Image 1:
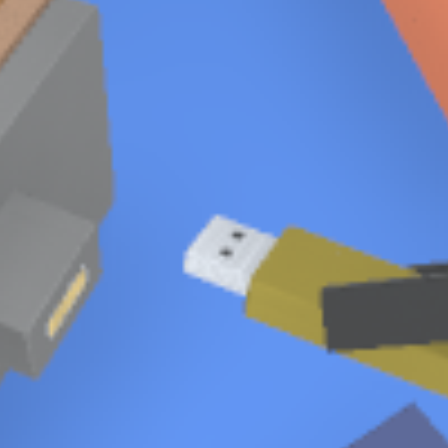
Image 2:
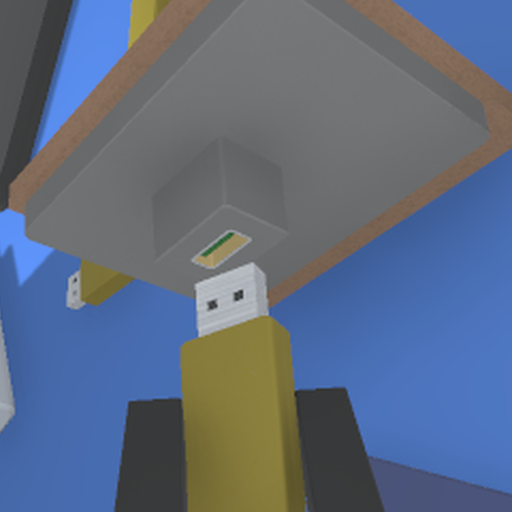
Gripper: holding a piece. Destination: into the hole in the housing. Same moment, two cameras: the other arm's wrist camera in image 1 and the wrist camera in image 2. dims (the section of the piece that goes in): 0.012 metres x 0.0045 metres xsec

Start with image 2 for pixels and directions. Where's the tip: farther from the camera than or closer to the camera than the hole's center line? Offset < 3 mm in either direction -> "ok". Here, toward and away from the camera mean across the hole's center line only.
closer
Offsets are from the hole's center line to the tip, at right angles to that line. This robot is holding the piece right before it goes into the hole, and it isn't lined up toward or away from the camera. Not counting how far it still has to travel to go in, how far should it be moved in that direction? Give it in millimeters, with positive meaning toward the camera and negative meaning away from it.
-17.7 mm
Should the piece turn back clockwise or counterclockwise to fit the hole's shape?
counterclockwise
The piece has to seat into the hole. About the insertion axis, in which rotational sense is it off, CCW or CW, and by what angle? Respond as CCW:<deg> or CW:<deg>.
CW:20
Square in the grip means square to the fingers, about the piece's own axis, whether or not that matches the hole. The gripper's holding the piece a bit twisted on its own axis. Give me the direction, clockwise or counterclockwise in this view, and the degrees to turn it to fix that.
Clockwise, 30°
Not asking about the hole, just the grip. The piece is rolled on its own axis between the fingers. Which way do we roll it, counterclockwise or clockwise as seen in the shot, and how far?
Clockwise, 30°
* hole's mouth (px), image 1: x=67, y=302
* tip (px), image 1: x=199, y=242
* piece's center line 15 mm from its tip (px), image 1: x=282, y=274
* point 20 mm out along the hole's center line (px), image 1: x=173, y=347
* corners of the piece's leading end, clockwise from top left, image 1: x=215, y=213, x=211, y=234, x=182, y=272, x=186, y=250
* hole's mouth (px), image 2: x=220, y=250
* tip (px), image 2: x=230, y=278
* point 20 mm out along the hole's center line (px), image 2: x=227, y=337
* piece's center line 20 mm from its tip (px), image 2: x=237, y=379
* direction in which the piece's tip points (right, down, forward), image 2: [-0.09, -0.93, 0.35]
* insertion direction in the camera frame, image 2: [-0.10, -0.93, 0.35]
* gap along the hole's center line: 17.9 mm
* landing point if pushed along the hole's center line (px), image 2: x=223, y=194
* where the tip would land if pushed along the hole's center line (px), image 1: x=103, y=204
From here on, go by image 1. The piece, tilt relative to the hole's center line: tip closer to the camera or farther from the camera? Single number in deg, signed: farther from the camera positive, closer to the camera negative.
0
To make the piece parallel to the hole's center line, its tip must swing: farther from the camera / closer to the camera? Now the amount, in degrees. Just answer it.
0°
